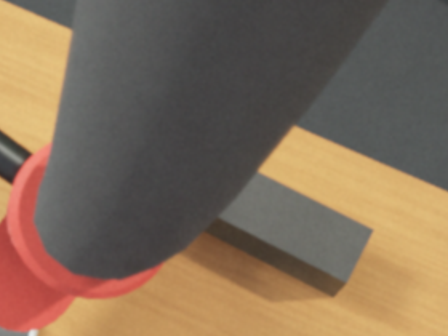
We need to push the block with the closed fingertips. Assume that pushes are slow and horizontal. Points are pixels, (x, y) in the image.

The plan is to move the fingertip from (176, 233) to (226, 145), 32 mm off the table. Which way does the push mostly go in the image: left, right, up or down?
up

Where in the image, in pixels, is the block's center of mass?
(275, 227)

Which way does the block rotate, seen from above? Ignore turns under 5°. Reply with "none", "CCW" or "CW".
CW
